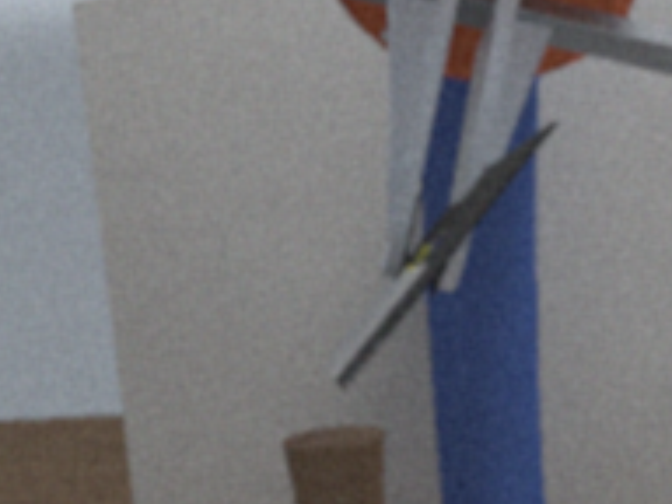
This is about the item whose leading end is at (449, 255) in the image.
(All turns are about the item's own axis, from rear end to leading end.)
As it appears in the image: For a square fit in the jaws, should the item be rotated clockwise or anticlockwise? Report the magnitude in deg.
Anticlockwise, 25°
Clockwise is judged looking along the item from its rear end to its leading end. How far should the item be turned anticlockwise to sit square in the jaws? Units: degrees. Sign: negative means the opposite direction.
-25
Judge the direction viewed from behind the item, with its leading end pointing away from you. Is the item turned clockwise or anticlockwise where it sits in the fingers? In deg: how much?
Anticlockwise, 25°
